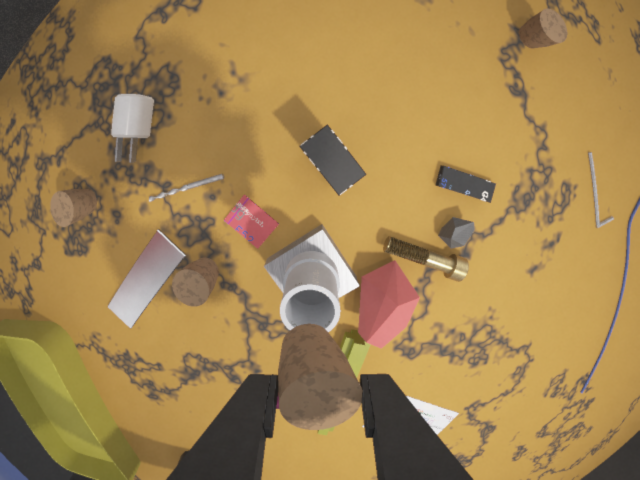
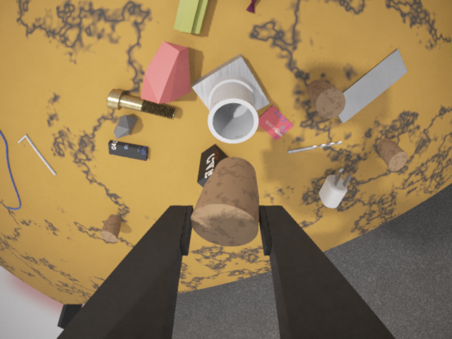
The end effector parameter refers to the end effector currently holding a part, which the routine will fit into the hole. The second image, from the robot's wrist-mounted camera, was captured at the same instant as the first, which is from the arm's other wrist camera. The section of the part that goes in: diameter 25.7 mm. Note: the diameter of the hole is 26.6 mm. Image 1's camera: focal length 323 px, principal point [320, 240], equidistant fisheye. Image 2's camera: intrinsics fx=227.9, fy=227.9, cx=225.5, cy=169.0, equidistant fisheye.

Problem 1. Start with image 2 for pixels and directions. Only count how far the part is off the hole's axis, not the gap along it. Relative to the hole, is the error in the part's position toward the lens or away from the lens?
Away from the lens
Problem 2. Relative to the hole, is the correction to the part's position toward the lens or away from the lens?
Toward the lens
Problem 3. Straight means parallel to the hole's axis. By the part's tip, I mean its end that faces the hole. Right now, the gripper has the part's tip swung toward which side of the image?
Right
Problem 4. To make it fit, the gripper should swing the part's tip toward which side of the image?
Left
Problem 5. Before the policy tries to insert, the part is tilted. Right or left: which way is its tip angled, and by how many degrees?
Right, 9.4 degrees
